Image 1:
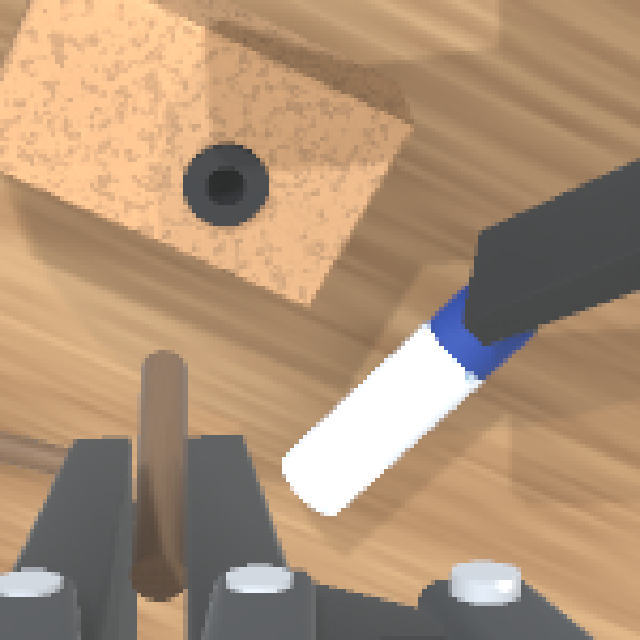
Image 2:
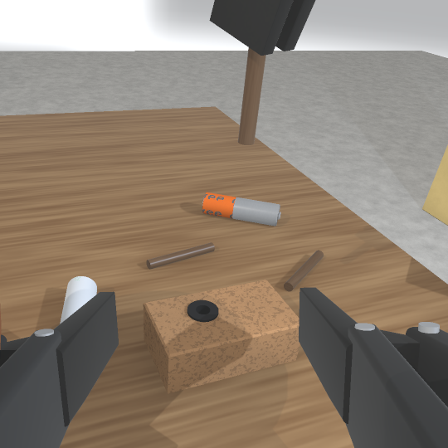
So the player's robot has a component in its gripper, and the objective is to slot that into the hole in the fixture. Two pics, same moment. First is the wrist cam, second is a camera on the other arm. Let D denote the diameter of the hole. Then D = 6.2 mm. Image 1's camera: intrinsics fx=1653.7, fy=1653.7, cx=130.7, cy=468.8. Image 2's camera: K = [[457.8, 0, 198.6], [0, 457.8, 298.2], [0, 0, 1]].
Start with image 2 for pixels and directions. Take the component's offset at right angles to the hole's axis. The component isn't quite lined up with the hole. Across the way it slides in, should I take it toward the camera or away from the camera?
toward
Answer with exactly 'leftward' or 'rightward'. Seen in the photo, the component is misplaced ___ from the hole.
rightward
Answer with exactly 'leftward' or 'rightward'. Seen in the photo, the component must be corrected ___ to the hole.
leftward
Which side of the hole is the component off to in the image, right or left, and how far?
Right, 9 mm
